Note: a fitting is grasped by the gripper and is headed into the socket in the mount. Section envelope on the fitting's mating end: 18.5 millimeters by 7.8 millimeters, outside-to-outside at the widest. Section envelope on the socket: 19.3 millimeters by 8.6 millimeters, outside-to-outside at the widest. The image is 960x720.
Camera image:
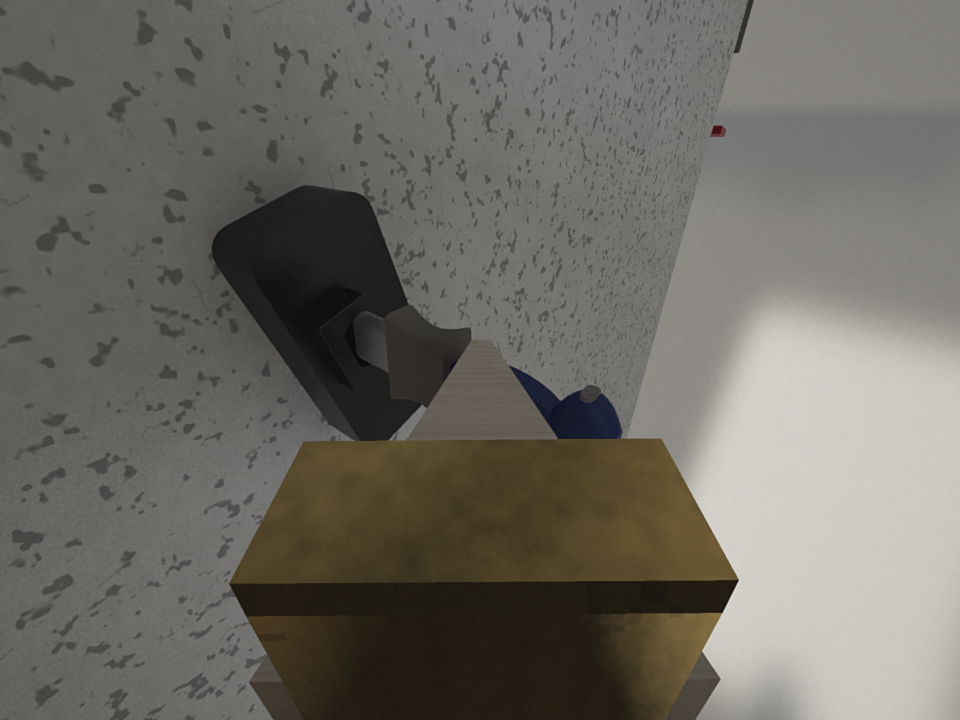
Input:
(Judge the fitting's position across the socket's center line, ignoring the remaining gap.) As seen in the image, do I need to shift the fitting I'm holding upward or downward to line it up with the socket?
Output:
downward
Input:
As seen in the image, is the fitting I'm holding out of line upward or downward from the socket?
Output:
upward
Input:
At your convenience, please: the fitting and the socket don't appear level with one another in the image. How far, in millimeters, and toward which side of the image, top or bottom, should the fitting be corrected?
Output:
Toward the bottom, 3.6 mm
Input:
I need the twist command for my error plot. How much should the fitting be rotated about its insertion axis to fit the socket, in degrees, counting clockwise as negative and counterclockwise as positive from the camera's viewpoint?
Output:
17.7°
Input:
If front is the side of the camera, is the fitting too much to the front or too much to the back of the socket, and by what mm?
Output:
Too much to the front, 1.6 mm.
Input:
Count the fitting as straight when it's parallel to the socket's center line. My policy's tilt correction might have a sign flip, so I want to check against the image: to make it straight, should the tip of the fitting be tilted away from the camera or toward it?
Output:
The tip should be tilted away from the camera.
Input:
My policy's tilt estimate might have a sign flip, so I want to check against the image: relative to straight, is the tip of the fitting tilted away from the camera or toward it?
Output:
The tip is tilted toward the camera.
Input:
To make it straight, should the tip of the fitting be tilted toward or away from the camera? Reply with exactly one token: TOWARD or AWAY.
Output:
AWAY
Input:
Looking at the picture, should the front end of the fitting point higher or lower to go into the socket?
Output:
lower
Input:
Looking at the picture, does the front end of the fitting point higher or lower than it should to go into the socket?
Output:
higher
